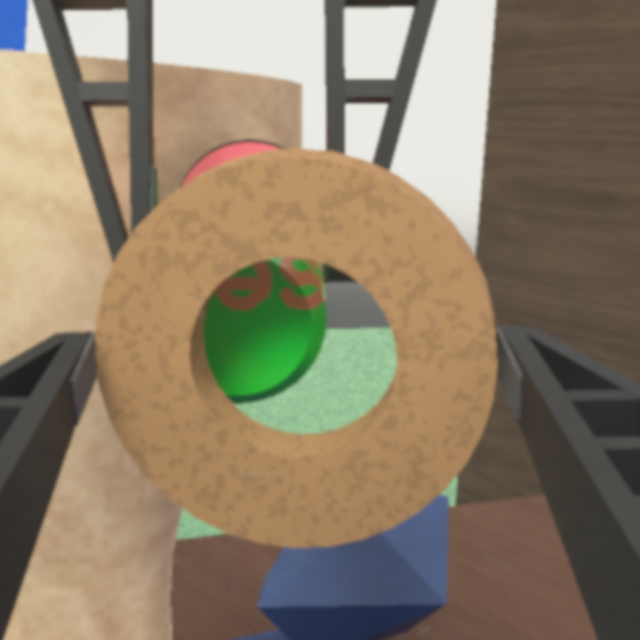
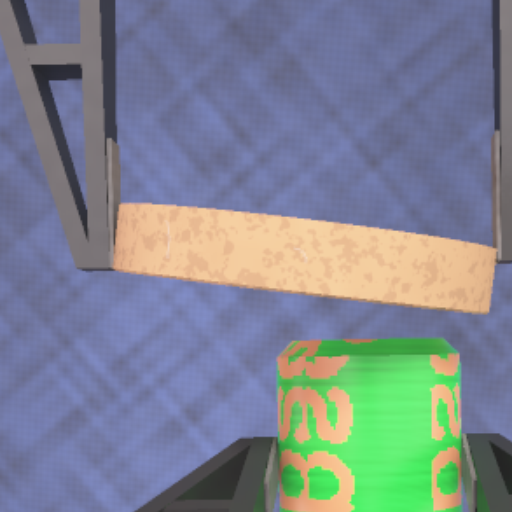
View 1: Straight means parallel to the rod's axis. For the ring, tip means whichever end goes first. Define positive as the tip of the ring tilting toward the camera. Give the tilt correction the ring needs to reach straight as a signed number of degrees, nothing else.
3
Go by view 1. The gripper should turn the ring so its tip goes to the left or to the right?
So the tip goes to the left.
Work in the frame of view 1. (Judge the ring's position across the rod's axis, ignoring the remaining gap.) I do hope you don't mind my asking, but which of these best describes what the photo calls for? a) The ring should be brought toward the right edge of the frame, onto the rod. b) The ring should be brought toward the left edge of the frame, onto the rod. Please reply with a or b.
b
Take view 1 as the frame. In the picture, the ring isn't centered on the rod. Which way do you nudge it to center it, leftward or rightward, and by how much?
Leftward, 8.2 mm
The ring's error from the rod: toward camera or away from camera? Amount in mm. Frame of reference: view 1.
Toward camera, 0.6 mm.
